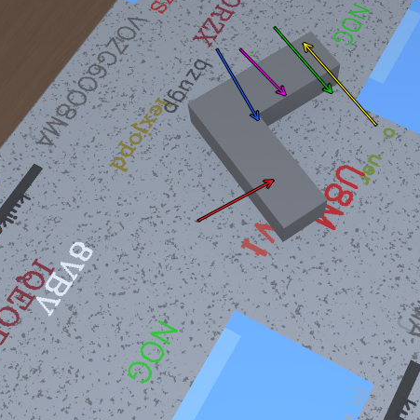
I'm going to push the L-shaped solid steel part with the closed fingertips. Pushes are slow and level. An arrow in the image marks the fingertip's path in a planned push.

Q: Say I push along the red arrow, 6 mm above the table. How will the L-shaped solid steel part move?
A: It slides, and turns counterclockwise by about 20° (seen from above).
